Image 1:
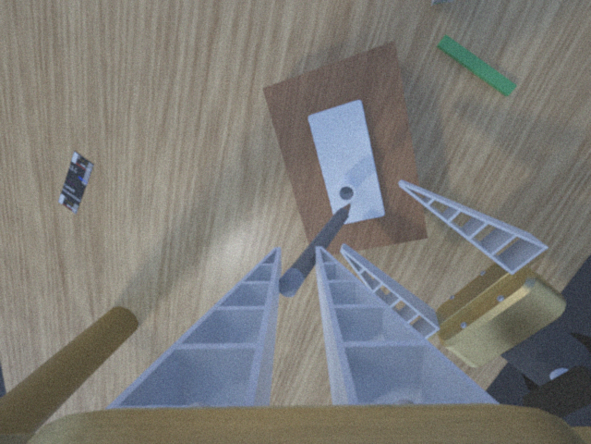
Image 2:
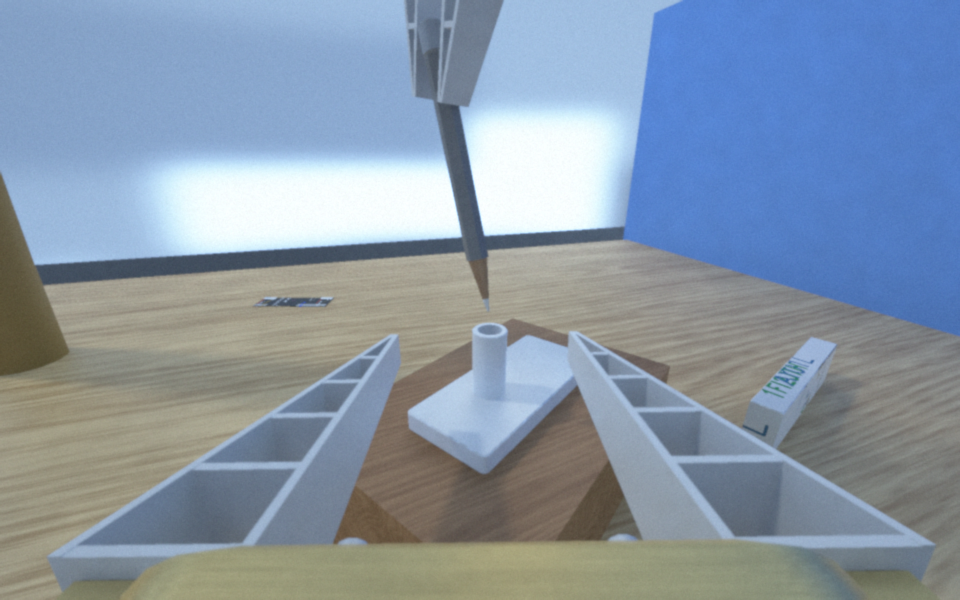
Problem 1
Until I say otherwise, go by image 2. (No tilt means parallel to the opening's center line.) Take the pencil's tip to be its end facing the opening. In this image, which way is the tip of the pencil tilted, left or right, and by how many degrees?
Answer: Right, 12 degrees
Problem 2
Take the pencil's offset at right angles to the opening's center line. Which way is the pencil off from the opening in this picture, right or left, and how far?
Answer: Left, 1 mm
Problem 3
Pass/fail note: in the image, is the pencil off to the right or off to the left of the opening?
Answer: Off to the left
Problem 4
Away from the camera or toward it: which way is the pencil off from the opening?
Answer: toward
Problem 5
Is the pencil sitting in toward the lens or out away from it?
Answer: in
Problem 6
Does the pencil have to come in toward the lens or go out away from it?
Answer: out
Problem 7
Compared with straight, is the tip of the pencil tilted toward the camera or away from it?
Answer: The tip is tilted 8° toward the camera.
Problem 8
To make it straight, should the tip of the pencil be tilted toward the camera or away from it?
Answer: The tip should be tilted 8° away from the camera.
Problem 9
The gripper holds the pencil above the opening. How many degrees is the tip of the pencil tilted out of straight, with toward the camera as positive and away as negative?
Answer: +8°
